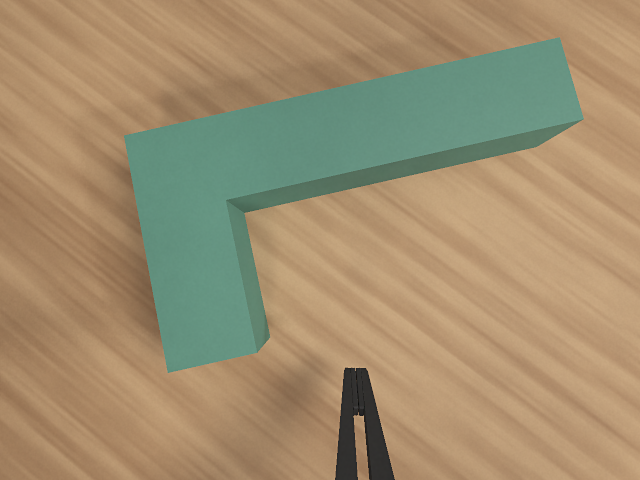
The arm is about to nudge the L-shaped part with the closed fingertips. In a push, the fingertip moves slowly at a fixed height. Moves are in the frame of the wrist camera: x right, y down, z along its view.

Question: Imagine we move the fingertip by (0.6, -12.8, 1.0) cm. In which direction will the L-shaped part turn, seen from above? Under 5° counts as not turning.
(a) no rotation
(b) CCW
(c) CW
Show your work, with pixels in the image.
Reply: The push goes from (355, 371) to (368, 10).
In the image, it goes mostly up.
The center of mass is at (314, 176). Projected to the push's height, it's at (314, 170).
The push's line passes right of the center of mass.
Pushing up, right of the center of mass, turns it counterclockwise.
Answer: b
